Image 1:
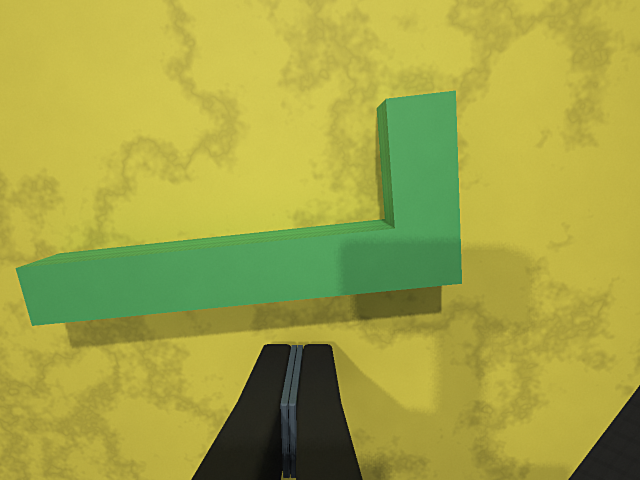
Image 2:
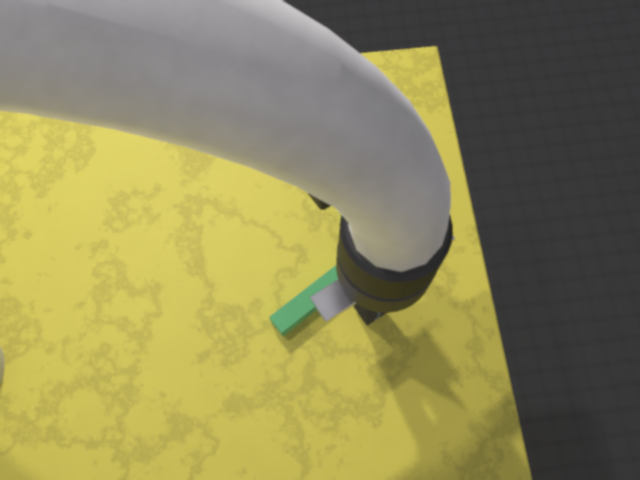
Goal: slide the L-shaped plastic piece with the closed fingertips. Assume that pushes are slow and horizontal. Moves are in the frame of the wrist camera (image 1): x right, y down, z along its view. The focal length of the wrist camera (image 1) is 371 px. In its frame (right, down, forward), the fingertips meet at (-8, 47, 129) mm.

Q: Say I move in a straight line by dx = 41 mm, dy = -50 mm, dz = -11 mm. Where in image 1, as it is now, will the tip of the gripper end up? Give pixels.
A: (423, 229)

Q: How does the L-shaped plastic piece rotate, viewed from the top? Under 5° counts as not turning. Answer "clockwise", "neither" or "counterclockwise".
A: counterclockwise
